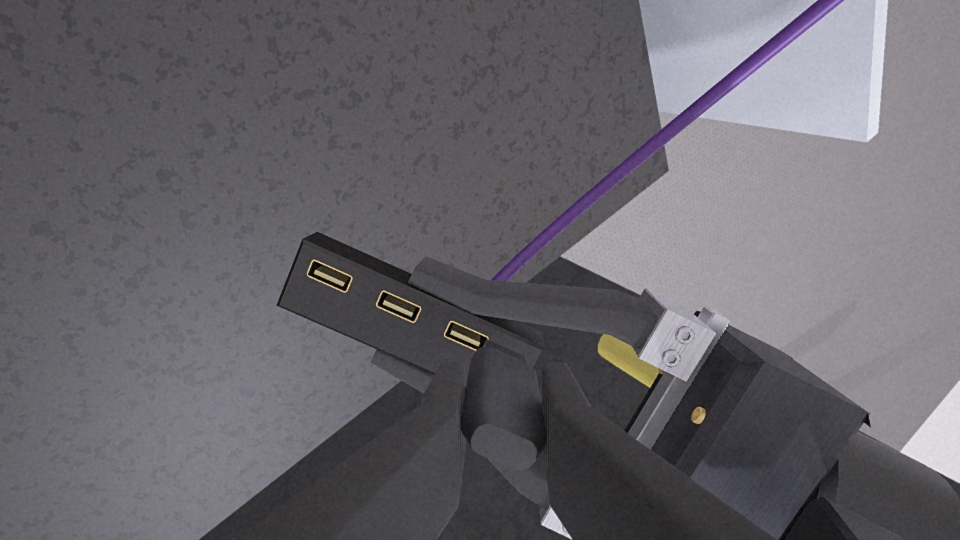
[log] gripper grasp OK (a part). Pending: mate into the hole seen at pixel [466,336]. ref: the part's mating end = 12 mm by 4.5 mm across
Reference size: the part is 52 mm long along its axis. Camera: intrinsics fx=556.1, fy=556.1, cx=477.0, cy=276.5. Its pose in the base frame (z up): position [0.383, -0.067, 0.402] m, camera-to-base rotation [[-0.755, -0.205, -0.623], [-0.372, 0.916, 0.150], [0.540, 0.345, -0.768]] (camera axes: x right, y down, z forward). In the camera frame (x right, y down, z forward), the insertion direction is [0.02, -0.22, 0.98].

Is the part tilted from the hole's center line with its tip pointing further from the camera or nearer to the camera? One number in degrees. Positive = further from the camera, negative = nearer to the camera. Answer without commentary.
1

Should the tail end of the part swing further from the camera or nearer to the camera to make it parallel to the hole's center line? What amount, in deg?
Further, 1°

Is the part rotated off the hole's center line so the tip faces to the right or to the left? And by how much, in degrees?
Right, 1°

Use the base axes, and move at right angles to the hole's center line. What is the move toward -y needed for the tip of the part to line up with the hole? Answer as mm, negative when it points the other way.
-4.3
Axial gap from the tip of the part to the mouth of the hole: 15.9 mm
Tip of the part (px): x=502, y=354

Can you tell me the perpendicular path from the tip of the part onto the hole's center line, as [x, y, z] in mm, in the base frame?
[8.0, 4.3, -6.0]
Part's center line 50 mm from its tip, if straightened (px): x=508, y=446
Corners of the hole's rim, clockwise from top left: x=451, y=321, x=488, y=337, x=481, y=351, x=444, y=335

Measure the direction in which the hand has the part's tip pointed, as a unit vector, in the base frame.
[-0.60, -0.05, -0.80]
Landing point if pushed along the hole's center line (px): x=501, y=336
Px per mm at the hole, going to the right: 3.2

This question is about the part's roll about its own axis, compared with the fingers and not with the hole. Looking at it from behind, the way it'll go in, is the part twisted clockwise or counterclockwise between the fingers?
clockwise

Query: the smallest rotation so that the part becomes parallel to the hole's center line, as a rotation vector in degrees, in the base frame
[-1, -2, 0]
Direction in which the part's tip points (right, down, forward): [0.04, -0.20, 0.98]
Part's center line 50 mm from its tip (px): x=503, y=441
